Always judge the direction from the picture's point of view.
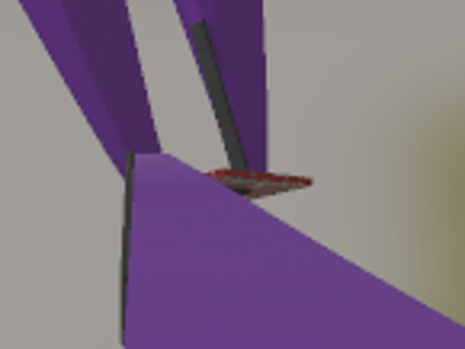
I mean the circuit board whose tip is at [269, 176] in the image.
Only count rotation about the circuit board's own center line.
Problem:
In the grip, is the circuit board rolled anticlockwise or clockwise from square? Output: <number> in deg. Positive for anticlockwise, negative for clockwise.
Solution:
-20
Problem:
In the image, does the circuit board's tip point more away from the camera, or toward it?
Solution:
Toward
